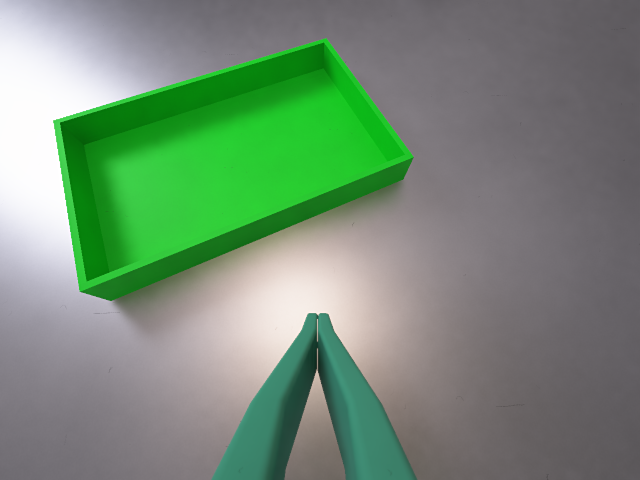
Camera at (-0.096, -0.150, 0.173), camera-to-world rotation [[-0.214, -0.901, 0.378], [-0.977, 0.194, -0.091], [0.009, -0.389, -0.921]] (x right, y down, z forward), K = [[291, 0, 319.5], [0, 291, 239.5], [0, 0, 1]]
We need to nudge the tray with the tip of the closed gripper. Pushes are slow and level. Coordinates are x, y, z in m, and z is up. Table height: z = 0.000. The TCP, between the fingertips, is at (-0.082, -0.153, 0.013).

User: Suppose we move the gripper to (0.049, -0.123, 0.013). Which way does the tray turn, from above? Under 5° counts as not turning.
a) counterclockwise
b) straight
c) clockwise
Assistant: b

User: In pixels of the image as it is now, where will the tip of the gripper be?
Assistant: (235, 147)

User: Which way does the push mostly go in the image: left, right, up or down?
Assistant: up
